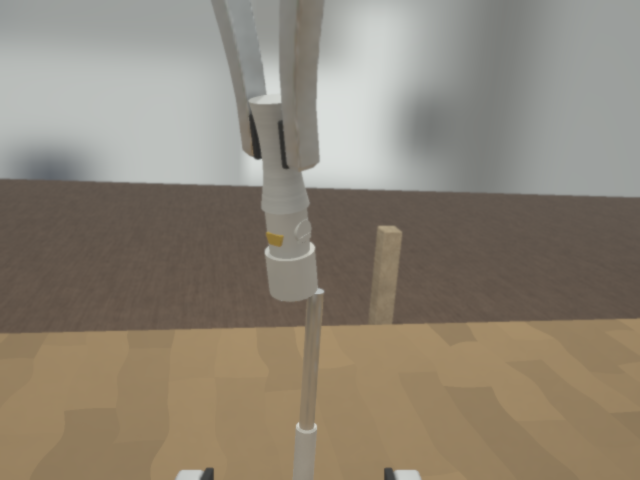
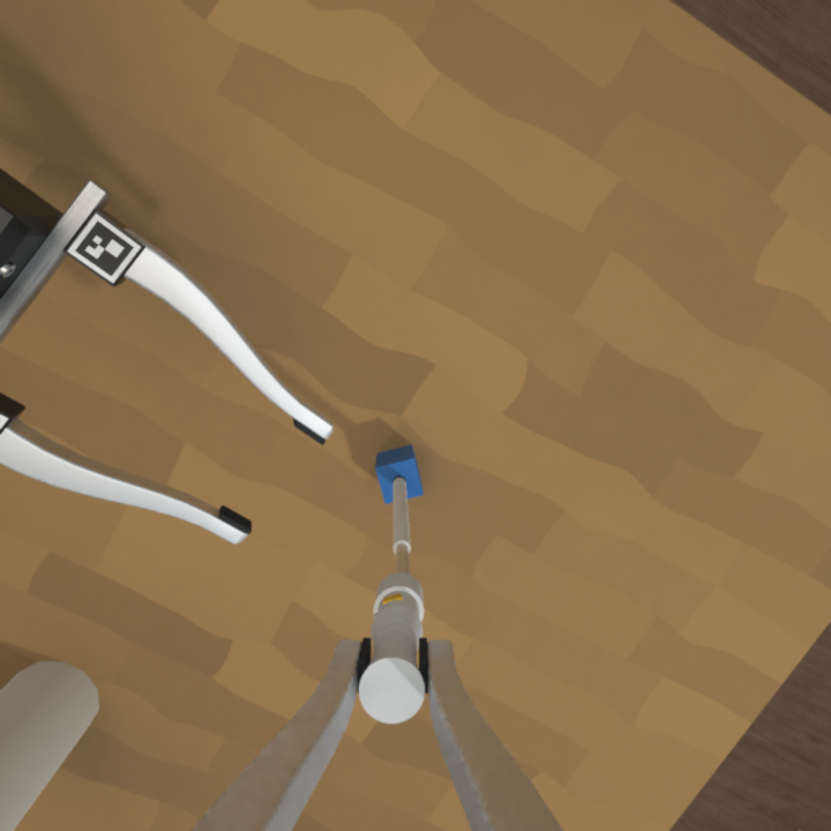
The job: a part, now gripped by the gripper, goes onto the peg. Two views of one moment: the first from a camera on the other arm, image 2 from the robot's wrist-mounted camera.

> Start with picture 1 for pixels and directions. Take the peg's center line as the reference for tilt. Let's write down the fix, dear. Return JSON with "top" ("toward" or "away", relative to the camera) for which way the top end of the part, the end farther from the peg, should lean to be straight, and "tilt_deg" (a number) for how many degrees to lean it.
{"top": "away", "tilt_deg": 9}

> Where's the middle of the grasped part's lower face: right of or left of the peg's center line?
left

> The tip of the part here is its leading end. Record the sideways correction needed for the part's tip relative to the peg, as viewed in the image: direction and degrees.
Left, 7°

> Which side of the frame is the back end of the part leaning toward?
Left

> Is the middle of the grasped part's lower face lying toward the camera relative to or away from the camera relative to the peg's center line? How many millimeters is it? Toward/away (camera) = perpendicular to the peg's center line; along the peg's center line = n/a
8.7 mm toward

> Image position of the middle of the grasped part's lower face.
[293, 289]

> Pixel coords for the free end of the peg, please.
[315, 291]

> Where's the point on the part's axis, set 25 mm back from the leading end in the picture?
[287, 224]

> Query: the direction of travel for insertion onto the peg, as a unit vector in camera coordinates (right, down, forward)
[-0.07, 0.96, 0.27]

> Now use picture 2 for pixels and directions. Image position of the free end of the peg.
[404, 618]

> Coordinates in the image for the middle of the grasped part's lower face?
[400, 595]

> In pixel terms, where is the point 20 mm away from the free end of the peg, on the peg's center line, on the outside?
[405, 652]

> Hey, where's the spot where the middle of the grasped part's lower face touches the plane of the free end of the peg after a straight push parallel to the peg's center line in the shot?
[399, 590]

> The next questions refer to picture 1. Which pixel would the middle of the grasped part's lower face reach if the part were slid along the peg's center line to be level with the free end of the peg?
[293, 298]
